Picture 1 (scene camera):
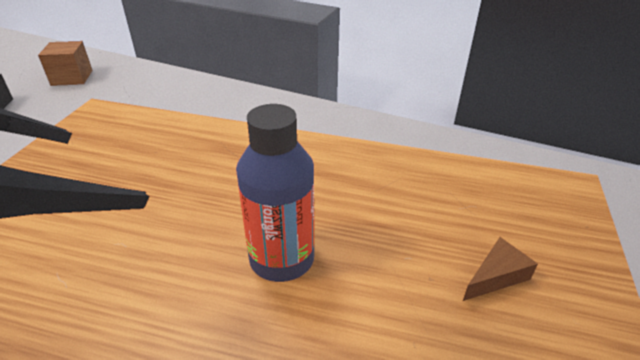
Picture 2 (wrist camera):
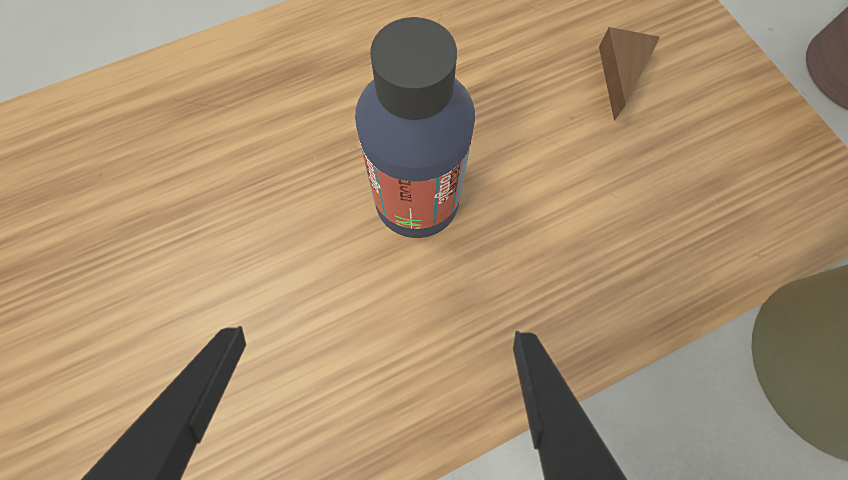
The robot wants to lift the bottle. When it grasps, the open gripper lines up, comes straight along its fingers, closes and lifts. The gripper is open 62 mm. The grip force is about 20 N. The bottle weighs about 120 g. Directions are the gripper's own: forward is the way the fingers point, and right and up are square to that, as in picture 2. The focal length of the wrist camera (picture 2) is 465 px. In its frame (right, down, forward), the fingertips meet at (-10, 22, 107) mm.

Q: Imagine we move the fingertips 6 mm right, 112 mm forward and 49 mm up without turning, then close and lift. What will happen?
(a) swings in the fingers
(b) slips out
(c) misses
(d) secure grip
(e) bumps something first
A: d

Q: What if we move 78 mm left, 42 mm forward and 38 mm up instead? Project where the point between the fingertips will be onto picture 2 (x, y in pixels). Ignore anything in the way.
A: (96, 112)

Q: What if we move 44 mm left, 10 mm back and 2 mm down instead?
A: (169, 372)

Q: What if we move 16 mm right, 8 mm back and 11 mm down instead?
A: (449, 397)

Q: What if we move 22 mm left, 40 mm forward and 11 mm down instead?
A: (321, 273)

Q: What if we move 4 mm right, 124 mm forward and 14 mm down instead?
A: (411, 175)
